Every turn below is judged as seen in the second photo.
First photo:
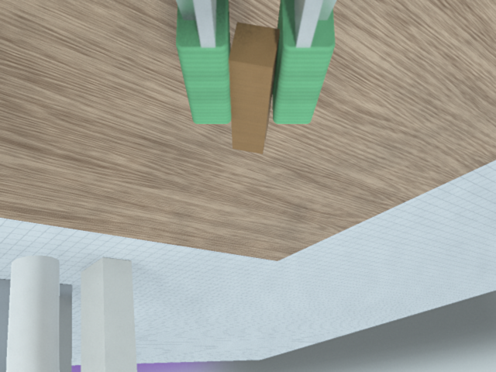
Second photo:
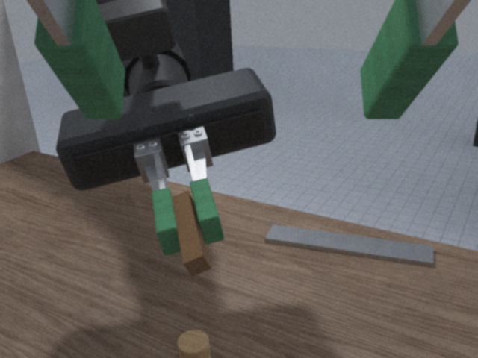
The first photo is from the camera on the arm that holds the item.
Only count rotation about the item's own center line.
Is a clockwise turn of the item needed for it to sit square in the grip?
yes
